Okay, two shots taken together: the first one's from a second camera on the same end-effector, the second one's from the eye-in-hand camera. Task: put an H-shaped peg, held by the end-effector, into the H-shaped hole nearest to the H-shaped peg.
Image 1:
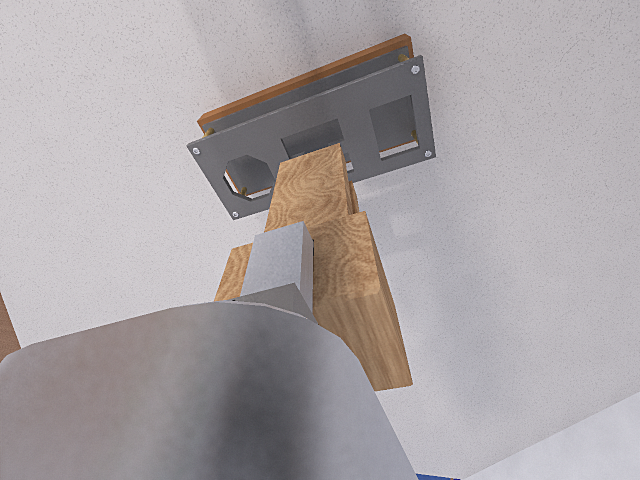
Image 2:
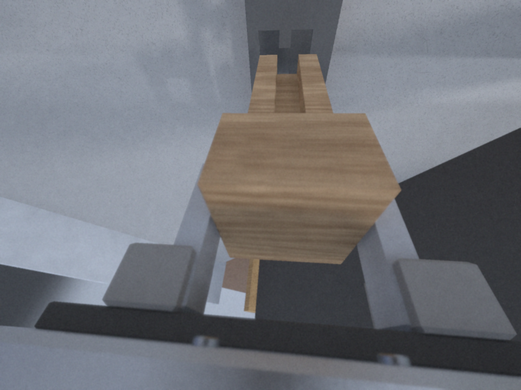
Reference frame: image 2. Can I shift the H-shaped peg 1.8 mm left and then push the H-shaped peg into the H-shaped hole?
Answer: Yes. It's already straight, so go ahead.
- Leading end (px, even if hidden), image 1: [319, 179]
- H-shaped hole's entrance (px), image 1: [318, 155]
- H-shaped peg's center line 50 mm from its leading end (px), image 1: [319, 226]
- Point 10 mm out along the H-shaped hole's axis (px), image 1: [318, 161]
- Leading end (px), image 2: [286, 83]
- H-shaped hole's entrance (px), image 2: [284, 60]
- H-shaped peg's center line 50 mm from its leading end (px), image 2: [286, 121]
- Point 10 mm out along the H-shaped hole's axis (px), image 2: [283, 65]
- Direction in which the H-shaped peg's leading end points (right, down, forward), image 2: [0.07, -0.79, 0.61]
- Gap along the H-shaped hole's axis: 39.5 mm
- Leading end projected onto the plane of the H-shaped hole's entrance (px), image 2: [286, 62]
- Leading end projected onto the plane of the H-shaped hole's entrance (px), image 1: [319, 153]
